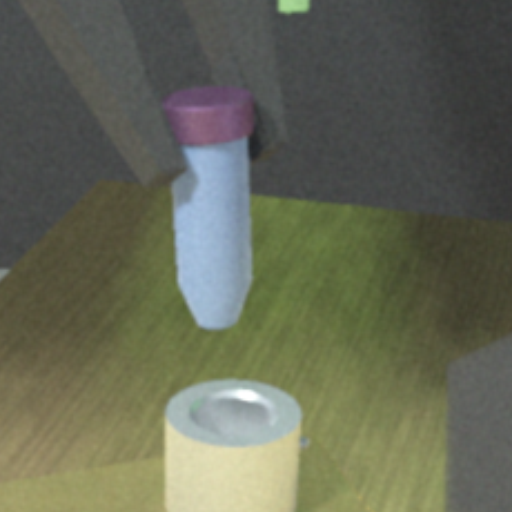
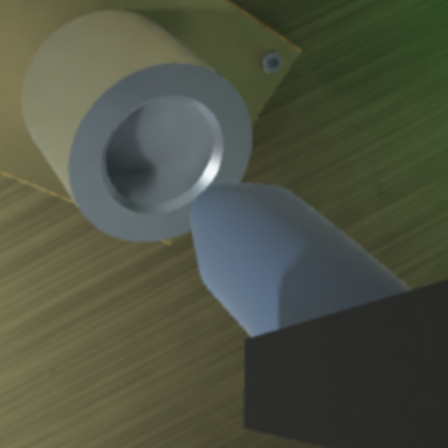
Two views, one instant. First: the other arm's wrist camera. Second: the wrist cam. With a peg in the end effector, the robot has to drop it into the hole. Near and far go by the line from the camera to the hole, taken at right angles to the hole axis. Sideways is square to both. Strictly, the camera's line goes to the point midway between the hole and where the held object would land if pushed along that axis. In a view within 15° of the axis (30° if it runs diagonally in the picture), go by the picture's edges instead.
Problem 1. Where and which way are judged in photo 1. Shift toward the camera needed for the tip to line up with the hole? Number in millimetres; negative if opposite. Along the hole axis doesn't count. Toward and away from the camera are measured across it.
0.7
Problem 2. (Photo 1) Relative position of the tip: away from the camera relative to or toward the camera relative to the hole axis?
away
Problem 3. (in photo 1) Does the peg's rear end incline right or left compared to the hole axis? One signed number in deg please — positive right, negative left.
-3.9
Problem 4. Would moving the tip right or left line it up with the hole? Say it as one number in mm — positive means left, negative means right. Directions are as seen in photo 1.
-4.4
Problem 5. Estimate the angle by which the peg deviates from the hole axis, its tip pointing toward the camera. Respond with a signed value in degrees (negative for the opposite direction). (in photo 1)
4.7
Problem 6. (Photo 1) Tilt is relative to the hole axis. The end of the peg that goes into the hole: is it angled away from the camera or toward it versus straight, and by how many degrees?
Toward the camera, 4.7°
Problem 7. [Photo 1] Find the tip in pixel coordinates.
(217, 321)
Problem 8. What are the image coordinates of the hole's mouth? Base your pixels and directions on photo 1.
(233, 412)
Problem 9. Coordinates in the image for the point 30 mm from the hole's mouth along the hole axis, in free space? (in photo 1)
(236, 299)
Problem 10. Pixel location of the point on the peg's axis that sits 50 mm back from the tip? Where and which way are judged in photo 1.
(206, 105)
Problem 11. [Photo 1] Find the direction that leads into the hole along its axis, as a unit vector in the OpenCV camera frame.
[0.03, 0.84, 0.55]
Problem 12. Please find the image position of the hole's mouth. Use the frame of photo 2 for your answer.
(163, 156)
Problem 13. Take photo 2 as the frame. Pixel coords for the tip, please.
(219, 212)
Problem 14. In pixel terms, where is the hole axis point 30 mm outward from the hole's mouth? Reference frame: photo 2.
(249, 257)
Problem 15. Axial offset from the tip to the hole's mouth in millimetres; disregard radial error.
24.1 mm
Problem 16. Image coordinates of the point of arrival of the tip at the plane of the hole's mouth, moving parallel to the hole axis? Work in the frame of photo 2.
(152, 136)
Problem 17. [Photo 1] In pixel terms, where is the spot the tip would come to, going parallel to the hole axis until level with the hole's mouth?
(215, 410)
